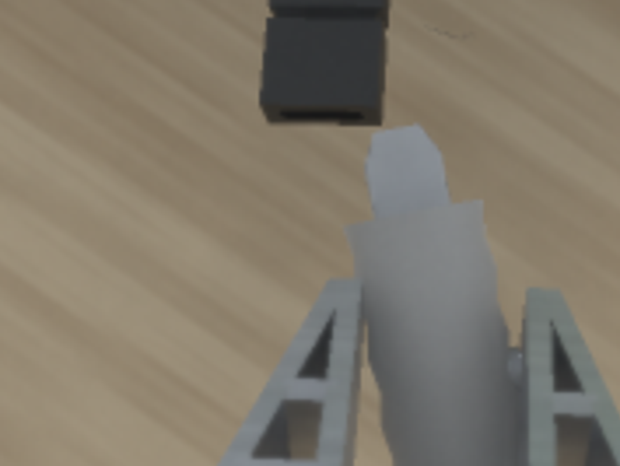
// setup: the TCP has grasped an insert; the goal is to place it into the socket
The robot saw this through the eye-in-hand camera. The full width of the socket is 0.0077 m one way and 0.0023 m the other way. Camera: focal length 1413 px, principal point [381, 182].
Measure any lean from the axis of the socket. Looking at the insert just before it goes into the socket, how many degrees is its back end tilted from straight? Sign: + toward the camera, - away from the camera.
-14.7°
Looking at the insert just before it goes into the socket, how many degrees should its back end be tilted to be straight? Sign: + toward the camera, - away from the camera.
+14.7°
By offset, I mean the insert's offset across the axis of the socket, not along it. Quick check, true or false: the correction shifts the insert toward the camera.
False
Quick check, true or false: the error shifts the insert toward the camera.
True
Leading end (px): [396, 128]
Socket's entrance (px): [321, 115]
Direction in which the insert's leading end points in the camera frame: [-0.19, -0.98, 0.04]
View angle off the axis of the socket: 69.8 degrees
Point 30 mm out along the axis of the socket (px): [295, 452]
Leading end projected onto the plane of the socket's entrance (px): [398, 95]
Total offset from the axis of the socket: 0.9 cm
